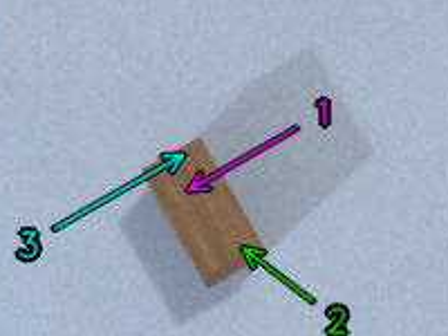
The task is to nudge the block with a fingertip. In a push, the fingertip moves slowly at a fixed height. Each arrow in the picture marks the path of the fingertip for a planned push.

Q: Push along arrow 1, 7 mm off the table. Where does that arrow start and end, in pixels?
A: From [296, 128] to [189, 189]

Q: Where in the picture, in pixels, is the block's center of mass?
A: [203, 214]

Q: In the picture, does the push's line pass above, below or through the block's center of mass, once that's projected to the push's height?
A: Above it

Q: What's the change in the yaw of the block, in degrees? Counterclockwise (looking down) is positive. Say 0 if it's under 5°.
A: 36
